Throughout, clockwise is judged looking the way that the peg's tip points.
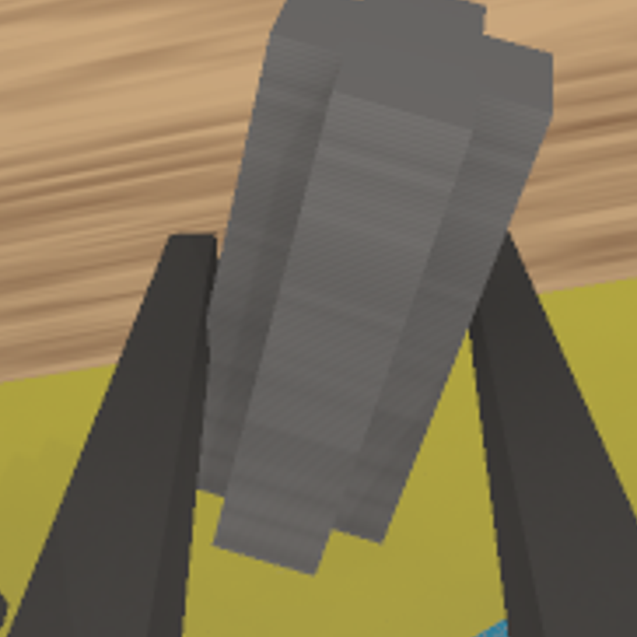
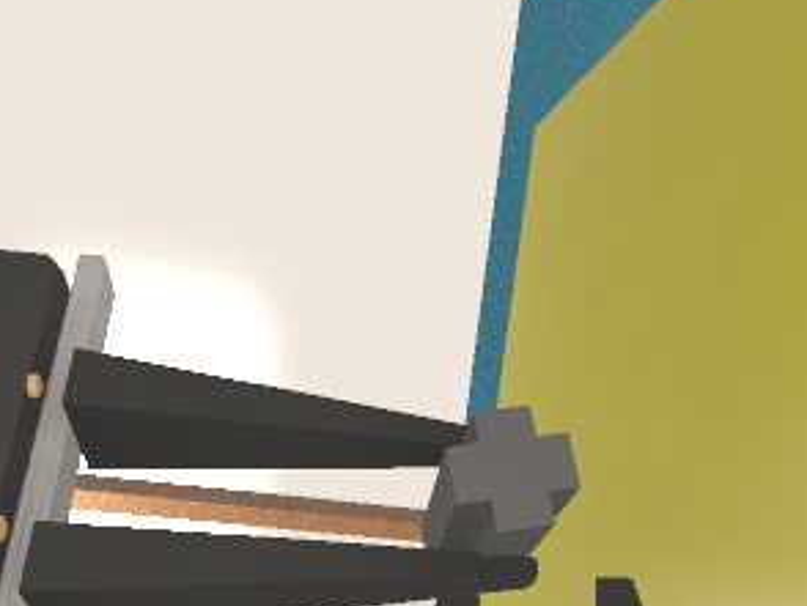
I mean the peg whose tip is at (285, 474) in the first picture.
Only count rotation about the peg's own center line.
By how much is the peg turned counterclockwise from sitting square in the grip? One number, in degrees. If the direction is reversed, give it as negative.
-10
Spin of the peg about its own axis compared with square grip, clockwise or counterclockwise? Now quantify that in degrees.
10° clockwise
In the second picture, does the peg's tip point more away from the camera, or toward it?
Toward
